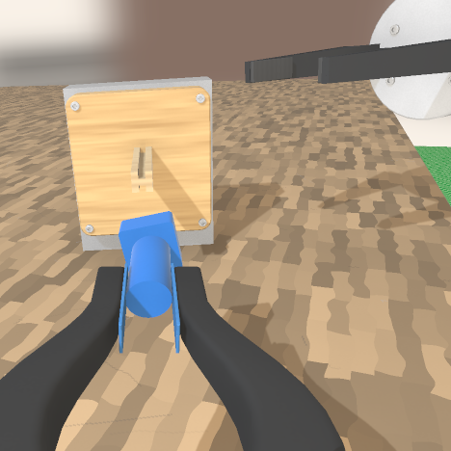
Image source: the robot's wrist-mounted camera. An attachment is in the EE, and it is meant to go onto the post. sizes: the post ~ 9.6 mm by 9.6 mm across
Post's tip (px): (142, 182)
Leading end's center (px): (151, 239)
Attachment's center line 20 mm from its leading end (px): (150, 268)
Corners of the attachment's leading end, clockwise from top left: (120, 220), (171, 210), (182, 256), (132, 266)
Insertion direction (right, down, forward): [0.00, -0.37, 0.93]
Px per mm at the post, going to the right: 2.2
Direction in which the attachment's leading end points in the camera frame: [0.03, -0.37, 0.93]
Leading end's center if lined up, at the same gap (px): (139, 238)
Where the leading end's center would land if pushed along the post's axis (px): (150, 182)
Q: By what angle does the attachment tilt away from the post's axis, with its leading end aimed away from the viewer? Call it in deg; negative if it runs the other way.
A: 0
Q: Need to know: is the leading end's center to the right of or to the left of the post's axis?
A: Right
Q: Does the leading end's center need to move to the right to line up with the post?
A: No
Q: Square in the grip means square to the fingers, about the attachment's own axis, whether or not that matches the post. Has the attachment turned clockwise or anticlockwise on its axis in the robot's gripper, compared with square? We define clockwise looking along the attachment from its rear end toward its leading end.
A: Anticlockwise
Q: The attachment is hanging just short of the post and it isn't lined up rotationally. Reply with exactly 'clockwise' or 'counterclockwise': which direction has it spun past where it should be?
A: counterclockwise
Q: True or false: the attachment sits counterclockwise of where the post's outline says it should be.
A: True.
